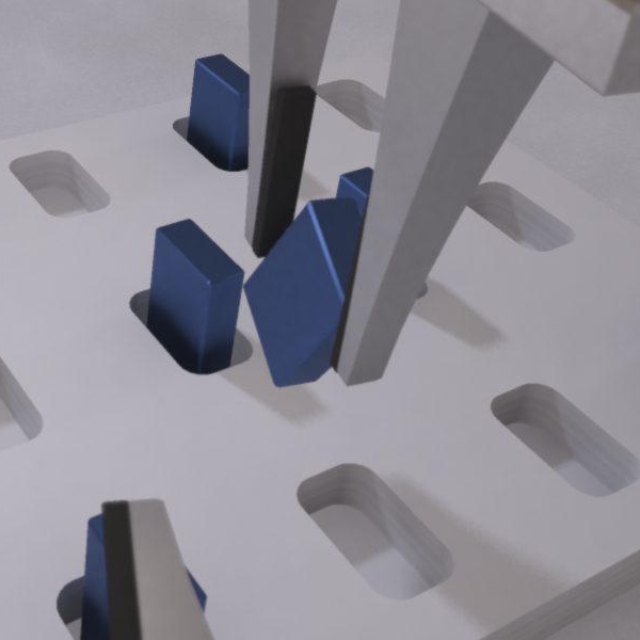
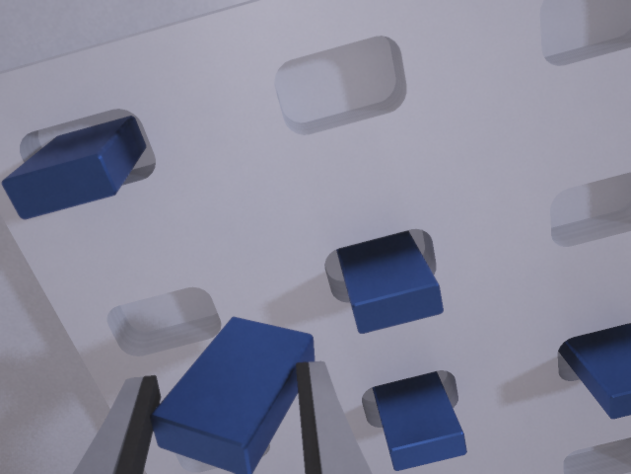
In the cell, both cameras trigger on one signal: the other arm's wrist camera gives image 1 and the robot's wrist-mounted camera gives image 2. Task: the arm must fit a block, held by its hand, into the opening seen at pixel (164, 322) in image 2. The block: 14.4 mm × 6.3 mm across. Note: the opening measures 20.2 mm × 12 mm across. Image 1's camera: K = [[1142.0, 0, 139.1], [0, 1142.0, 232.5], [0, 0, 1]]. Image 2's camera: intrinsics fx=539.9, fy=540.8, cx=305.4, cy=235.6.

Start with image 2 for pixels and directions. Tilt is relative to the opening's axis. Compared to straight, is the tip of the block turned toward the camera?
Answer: Yes
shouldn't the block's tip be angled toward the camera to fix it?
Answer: no
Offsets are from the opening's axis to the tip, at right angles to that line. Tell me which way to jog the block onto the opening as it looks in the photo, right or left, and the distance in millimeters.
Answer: Left, 19 millimeters
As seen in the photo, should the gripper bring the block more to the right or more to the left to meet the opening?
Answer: It should bring it more to the left.
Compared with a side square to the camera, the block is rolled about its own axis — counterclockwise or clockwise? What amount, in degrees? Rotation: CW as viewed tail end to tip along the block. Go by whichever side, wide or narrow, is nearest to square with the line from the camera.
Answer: Counterclockwise, 30.9 degrees
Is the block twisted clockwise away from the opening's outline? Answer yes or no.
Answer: Yes
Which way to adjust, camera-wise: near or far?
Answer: Far.
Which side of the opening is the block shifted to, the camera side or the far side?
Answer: The camera side, 10 mm.
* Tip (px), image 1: (279, 332)
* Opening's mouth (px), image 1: (373, 527)
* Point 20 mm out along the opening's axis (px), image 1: (407, 409)
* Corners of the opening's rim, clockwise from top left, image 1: (285, 488), (359, 455), (467, 569), (390, 609)
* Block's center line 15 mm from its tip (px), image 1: (326, 281)
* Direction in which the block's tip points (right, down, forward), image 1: [-0.26, 0.47, 0.85]
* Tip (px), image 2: (273, 339)
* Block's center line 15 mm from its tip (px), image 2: (226, 407)
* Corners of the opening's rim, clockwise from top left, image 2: (100, 310), (205, 282), (226, 334), (126, 360)
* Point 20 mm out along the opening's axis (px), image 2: (144, 398)
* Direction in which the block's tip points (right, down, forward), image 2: [0.38, -0.47, 0.79]
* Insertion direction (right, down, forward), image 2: [-0.07, -0.44, 0.90]
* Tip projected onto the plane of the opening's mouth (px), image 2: (271, 288)
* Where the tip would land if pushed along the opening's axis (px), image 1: (263, 419)
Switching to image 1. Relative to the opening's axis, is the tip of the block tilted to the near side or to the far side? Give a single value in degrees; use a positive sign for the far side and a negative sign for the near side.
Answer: 20.8
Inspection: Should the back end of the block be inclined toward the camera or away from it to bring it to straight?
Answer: The back end should be inclined 20.8° away from the camera.
